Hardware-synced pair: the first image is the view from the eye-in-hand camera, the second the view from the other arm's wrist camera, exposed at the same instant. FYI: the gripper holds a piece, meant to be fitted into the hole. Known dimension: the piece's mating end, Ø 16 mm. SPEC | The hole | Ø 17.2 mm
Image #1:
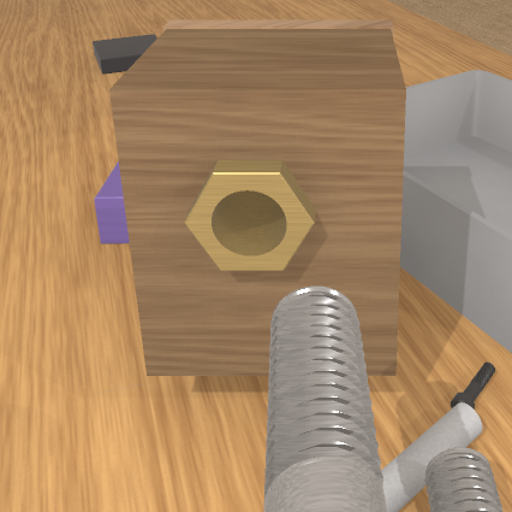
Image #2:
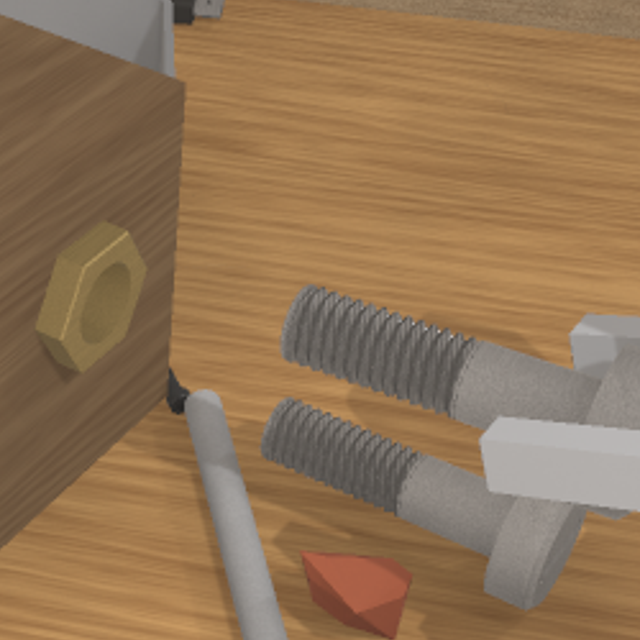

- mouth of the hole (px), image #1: (249, 223)
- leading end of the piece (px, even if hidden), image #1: (314, 320)
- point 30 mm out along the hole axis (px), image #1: (227, 311)
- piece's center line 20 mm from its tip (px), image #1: (319, 408)
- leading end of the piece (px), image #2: (297, 321)
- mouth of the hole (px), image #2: (106, 303)
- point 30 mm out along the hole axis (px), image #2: (234, 360)
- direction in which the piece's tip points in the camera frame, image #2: [-0.85, -0.36, 0.38]
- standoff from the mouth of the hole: 33.9 mm
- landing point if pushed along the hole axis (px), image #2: (152, 260)
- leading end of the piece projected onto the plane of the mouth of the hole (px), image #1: (320, 219)
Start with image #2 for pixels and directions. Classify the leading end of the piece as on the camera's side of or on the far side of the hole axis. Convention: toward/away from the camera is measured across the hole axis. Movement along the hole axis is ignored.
far side
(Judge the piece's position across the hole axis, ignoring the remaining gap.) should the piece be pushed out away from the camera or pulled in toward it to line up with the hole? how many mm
pulled in toward the camera, 11.6 mm
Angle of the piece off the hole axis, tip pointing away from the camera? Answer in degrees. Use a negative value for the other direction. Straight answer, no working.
-3
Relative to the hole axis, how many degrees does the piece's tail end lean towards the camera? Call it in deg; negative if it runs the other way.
-3
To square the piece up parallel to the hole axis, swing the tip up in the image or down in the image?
up
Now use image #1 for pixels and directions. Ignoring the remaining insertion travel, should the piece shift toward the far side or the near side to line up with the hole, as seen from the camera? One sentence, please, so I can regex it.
It should shift toward the far side.
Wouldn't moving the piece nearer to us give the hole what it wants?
No
